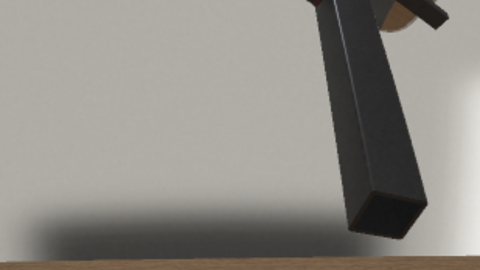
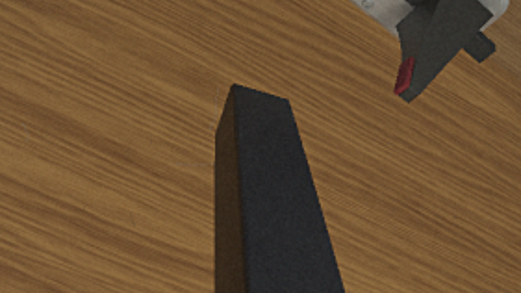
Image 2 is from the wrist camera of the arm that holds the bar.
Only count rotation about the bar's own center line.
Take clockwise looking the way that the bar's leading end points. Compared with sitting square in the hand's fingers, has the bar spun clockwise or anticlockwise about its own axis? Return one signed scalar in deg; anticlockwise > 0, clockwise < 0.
-18
